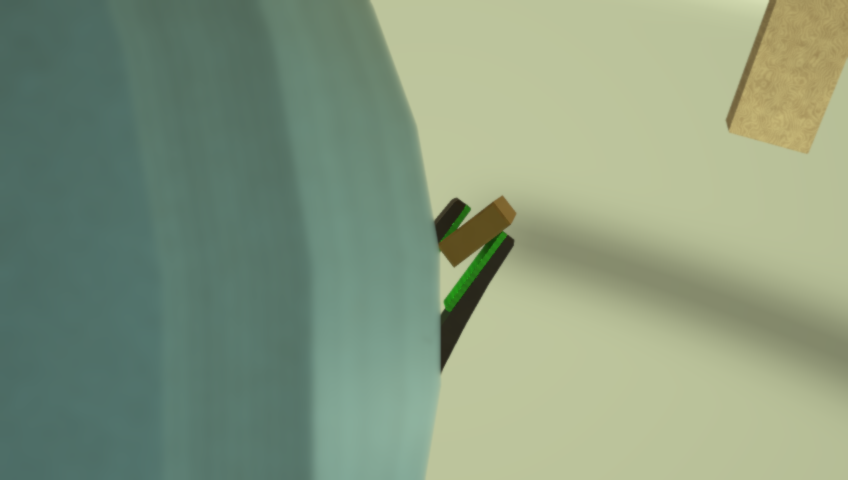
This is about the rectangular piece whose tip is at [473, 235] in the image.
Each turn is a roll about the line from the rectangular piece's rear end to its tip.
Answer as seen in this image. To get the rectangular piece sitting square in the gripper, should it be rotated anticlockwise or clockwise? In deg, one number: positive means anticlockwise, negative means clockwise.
15.4

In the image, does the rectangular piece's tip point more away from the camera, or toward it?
Toward
